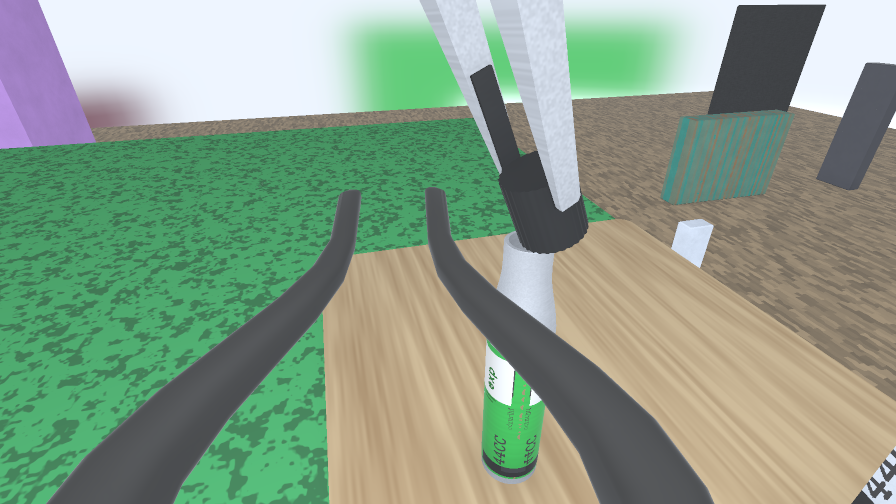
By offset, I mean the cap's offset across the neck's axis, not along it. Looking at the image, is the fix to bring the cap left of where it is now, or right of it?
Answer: The fix is to bring it left.
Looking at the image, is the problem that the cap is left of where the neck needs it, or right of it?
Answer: It's right of it.
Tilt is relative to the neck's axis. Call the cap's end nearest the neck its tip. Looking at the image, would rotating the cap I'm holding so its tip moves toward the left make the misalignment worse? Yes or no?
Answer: No
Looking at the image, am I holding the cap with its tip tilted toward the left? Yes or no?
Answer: No
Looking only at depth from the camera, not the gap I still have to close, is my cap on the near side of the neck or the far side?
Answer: It's on the near side.
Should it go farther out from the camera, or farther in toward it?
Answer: Farther out from the camera, 3.3 mm.
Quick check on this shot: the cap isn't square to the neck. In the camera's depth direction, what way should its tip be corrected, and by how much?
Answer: Toward the camera, 13.2°
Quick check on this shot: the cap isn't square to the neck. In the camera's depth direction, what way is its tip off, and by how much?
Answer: Away from the camera, 13.2°
